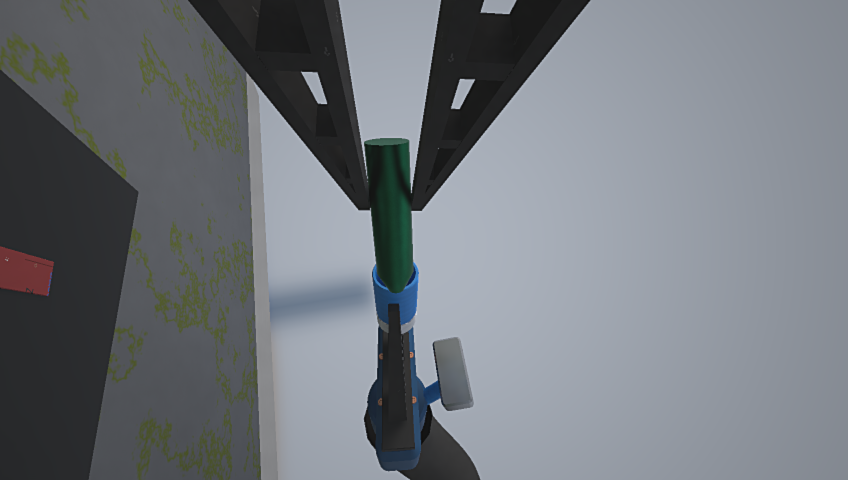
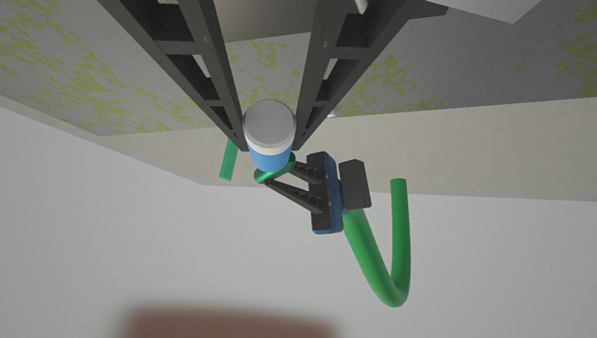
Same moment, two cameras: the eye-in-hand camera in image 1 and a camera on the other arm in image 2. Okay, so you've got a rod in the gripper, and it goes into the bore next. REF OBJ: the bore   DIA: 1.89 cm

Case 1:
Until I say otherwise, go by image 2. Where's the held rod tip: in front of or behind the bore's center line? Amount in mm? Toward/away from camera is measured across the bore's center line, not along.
1.6 mm behind
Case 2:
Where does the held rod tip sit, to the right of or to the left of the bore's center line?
right
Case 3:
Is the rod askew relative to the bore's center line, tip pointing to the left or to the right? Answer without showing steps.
right
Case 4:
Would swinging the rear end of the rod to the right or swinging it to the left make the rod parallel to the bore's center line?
right
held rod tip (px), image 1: [396, 288]
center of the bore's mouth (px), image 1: [395, 272]
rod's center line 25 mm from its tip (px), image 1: [392, 235]
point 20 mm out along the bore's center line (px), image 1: [394, 242]
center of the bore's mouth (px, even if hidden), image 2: [270, 154]
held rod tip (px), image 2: [290, 156]
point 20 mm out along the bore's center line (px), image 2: [270, 164]
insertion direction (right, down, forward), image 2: [0.10, -0.24, -0.97]
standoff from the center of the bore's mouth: 4.0 mm
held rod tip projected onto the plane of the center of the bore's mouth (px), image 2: [291, 154]
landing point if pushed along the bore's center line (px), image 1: [396, 293]
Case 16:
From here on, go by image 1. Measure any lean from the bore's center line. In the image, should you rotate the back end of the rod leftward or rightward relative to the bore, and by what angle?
Rightward, 2°
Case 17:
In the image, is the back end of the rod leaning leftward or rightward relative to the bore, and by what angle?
Leftward, 2°
